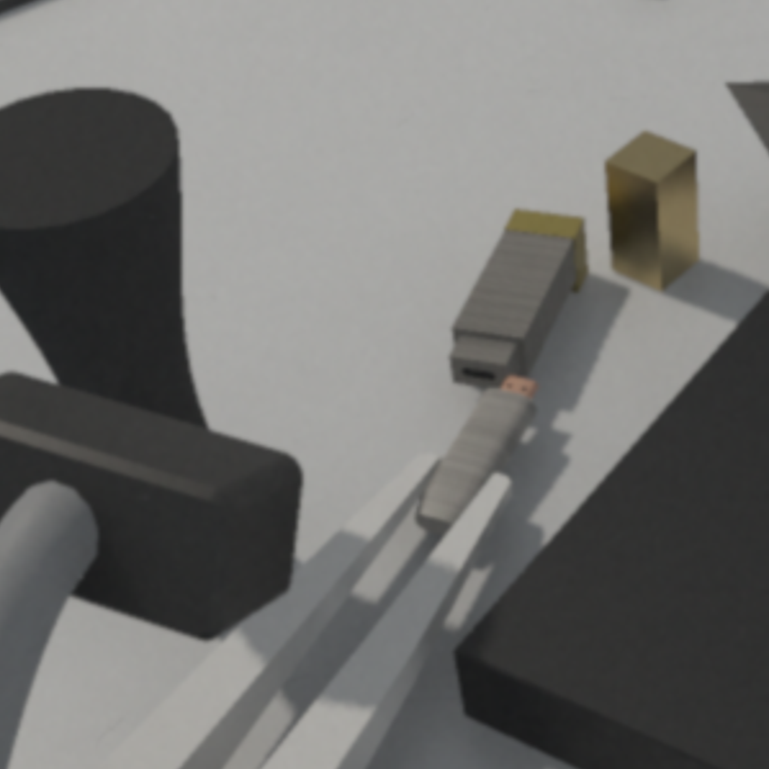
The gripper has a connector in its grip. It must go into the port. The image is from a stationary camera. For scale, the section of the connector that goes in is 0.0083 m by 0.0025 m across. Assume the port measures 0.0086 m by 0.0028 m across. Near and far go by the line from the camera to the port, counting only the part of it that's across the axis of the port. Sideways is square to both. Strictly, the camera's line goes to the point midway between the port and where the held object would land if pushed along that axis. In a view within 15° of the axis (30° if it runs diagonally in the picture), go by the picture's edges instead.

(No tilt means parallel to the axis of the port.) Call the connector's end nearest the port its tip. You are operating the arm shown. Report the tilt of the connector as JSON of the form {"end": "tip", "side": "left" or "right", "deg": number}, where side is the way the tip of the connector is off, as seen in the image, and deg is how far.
{"end": "tip", "side": "right", "deg": 4}
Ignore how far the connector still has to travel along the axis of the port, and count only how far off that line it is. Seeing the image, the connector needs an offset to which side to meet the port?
The left
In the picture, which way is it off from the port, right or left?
right
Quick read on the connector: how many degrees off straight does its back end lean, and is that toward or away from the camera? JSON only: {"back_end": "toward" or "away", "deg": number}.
{"back_end": "away", "deg": 6}
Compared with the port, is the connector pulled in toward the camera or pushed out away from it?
Pulled in
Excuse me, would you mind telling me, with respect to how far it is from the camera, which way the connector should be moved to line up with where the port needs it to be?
Farther from the camera
